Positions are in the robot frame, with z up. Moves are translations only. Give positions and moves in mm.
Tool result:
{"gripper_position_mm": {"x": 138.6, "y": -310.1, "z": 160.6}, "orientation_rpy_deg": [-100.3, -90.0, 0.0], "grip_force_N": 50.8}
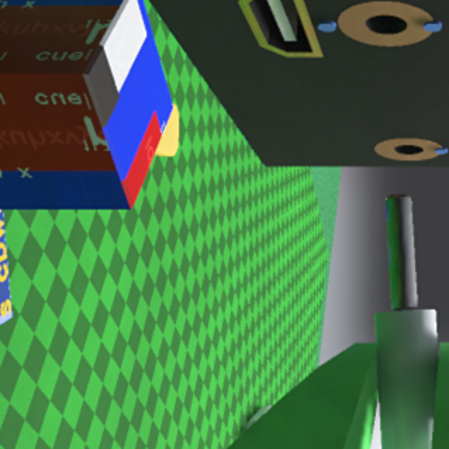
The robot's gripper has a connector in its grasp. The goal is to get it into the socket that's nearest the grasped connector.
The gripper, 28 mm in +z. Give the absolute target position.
{"x": 138.6, "y": -310.1, "z": 188.6}
